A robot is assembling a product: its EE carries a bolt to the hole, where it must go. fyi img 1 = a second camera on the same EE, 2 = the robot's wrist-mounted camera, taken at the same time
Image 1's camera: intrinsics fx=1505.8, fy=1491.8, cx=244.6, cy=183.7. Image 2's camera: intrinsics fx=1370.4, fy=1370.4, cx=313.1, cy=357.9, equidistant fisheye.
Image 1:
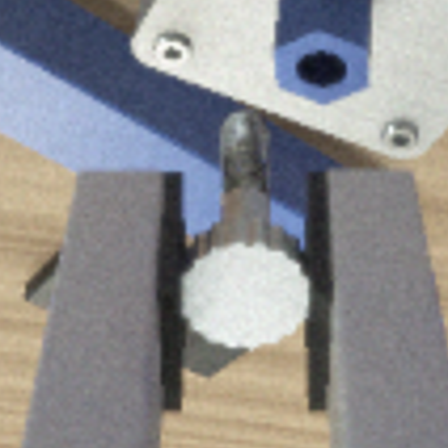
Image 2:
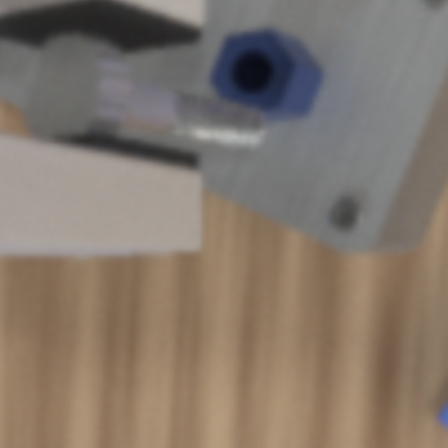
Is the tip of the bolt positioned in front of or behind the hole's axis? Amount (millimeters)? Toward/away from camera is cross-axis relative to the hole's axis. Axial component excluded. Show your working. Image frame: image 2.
Image 2: tip at [250, 128], hole at [251, 71]
Image 1: tip at [245, 129], hole at [321, 69]
Let g be the gap along the axis, d the offset away from image 2's camera, and s the offset downward in image 2
s ≈ 8.0 mm
In image 2 it looks -2.1 mm out along the axis: 0.39 g + 0.92 d - 0.05 s = -2.1
In image 1 it looks 8.4 mm out along the axis: 0.72 g - 0.67 d - 0.2 s = 8.4
Solving: g = 8.7 mm, d = -5.5 mm
Final answer: 5.5 mm in front
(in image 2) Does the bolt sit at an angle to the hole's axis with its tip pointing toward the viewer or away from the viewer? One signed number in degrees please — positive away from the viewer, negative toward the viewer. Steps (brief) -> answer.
If it were straight, the bolt would be seen about 22° from end-on
It's seen about 40° from end-on
Its back end leans 40 - 22 = 18° away from the viewer, so its tip points toward the viewer
Final answer: -18
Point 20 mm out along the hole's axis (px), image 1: [313, 186]
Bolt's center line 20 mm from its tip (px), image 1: [245, 215]
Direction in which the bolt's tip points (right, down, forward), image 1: [0.00, -0.54, 0.84]
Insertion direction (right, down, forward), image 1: [0.08, -0.77, 0.64]
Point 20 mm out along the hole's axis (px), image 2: [196, 55]
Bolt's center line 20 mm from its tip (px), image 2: [151, 108]
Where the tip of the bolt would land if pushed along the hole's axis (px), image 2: [272, 133]
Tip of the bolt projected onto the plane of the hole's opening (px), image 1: [250, 80]
